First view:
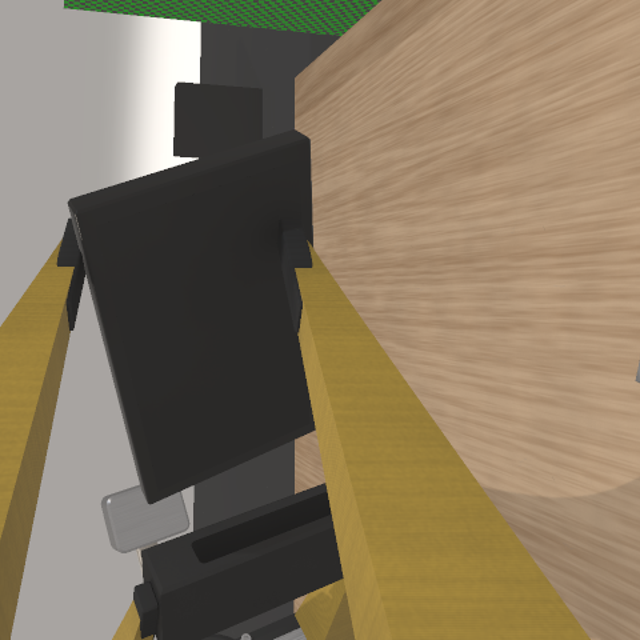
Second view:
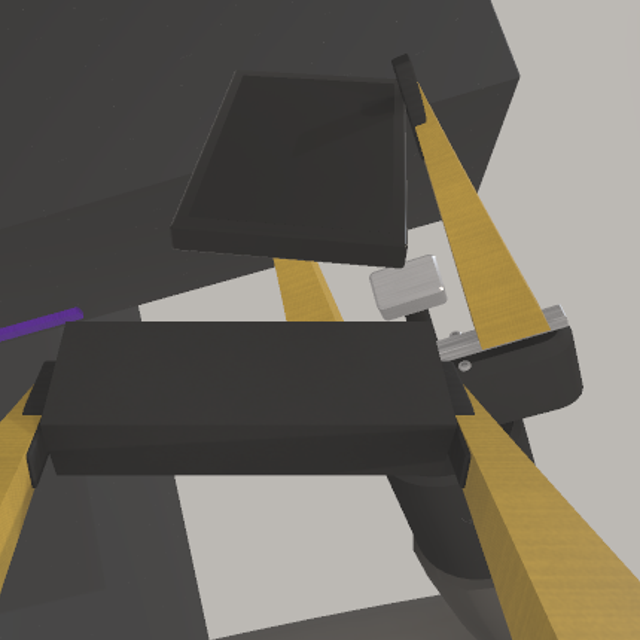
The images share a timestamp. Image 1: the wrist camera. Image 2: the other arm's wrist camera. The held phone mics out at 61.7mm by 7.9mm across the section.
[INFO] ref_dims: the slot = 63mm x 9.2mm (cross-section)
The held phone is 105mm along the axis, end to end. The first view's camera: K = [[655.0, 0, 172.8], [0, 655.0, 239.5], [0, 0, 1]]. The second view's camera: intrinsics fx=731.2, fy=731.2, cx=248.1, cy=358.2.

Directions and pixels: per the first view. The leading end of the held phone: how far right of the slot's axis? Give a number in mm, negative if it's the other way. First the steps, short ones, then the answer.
Tip at [232, 457], slot at [278, 521]
Gap along the axis ≈ 29.3 mm
Pushed straight in, it lands at [230, 522]
Its miss has a component of 47.9 px left
Scale that way ≈ 2.94 px/mm
Offset = 47.9 / 2.94 = 16.3 mm
So: -16.3

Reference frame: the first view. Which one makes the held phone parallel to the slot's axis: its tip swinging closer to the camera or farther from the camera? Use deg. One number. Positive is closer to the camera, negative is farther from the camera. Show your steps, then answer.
If it were straight, the held phone would be seen about 46° from end-on
It's seen about 39° from end-on
Its rear end leans 46 - 39 = 7° closer to the camera, so its tip points farther from the camera
So: 7

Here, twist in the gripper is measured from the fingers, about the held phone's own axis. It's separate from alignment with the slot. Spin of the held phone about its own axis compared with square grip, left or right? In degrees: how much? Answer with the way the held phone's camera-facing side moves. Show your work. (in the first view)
Across its tip, its midline runs from [146, 496] to [312, 422]
Square in the fingers, that would run from [140, 465] to [326, 450]
So it's rolled about 24° right
So: right, 24°
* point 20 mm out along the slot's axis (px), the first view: [281, 478]
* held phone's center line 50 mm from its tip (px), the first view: [216, 341]
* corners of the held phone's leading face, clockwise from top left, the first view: [142, 488], [306, 415], [317, 428], [150, 504]
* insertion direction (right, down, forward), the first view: [0.02, 0.90, 0.44]
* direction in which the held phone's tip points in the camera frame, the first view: [0.14, 0.84, 0.53]
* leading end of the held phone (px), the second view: [286, 248]
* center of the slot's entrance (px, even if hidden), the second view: [226, 345]
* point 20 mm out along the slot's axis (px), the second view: [227, 290]
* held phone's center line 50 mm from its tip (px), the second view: [304, 156]
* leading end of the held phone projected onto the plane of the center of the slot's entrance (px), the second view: [290, 325]

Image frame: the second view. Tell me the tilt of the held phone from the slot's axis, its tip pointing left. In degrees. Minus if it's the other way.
8

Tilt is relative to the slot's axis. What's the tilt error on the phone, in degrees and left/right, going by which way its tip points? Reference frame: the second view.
8° left
